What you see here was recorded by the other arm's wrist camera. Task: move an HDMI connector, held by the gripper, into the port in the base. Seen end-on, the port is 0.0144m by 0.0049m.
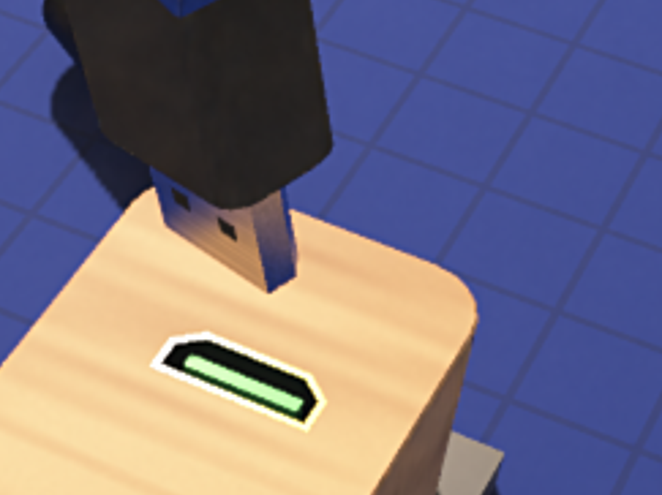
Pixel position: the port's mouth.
(243, 376)
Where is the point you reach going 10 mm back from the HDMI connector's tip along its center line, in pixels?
(211, 130)
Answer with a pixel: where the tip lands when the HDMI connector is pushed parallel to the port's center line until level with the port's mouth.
(230, 396)
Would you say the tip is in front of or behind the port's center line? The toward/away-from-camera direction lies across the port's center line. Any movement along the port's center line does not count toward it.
In front
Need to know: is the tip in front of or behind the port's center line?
In front
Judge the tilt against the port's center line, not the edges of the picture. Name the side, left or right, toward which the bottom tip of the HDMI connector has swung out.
right
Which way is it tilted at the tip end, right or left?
right
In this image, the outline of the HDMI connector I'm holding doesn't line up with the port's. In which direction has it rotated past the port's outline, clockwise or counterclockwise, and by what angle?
Clockwise, 25.7°.
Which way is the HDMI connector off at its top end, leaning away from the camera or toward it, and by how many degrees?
Away from the camera, 7.2°
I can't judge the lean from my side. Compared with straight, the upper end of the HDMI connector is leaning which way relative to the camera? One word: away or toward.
away
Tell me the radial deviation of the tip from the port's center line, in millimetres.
3
